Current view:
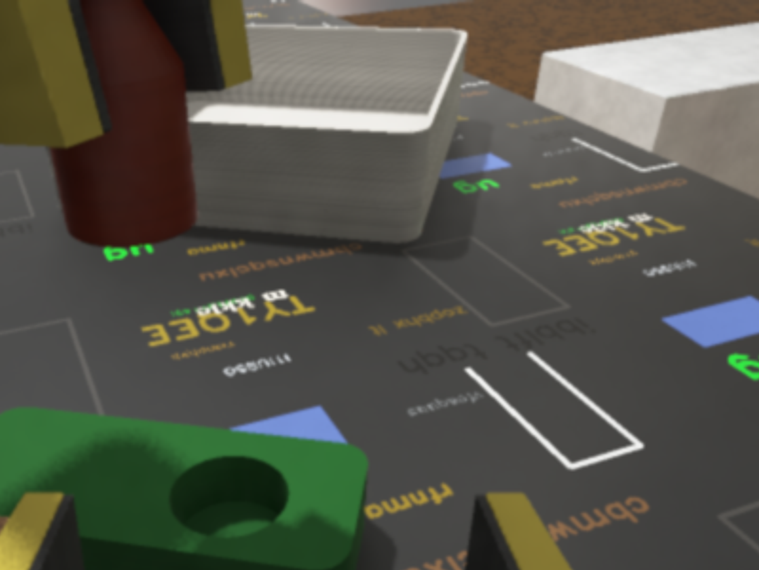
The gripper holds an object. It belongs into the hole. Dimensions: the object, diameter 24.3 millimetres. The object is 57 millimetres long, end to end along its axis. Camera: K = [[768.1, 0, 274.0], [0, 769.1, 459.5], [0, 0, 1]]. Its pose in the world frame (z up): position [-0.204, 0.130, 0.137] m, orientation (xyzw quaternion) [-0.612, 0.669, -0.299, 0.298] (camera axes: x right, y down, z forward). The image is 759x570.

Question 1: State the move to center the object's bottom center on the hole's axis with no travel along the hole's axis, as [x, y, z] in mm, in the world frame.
[-11.0, -13.3, 0.0]

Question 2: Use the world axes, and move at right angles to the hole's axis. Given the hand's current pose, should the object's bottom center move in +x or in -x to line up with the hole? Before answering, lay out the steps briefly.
Move right ≈ 12.3 mm, along [0.09, -1.00, 0.00]
Move away from the camera ≈ -12.1 mm, along [1.00, 0.09, 0.00]
x: 12.3 × 0.09 + -12.1 × 1.0 = -11.0 mm
=> -x

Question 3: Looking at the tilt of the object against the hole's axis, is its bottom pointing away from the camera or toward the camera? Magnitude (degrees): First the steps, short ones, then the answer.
Bottom at (133, 222)
30 mm back along its center line: (105, 41)
If it were straight, that would be at (104, 43)
The difference has a component of 1.5 px away from the camera
At about 1.37 px/mm, that's 1.5 / 1.37 = 1.1 mm
Its back end leans asin(1.1 / 30) = 2° that way, so its bottom points toward the camera
=> Toward, 2 degrees

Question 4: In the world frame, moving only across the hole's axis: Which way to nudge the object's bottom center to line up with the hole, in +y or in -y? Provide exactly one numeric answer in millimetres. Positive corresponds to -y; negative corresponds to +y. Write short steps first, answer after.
Move right ≈ 12.3 mm, along [0.09, -1.00, 0.00]
Move away from the camera ≈ -12.1 mm, along [1.00, 0.09, 0.00]
y: 12.3 × -1.0 + -12.1 × 0.09 = -13.4 mm
=> 13.4

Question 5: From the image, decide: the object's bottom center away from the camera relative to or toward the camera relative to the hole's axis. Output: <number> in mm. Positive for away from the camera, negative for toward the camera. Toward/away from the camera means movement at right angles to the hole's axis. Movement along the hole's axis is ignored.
12.1

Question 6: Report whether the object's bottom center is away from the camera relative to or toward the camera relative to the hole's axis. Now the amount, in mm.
Away, 12.1 mm

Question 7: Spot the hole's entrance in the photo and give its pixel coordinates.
(229, 494)

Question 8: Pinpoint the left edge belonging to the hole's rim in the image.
(169, 502)

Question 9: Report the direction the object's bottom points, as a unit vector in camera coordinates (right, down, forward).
[0.04, 0.79, 0.62]

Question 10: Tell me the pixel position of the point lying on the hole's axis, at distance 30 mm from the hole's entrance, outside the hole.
(218, 383)

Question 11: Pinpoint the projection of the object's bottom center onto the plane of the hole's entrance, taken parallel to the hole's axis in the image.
(171, 466)

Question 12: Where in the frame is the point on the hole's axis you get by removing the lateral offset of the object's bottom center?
(204, 243)
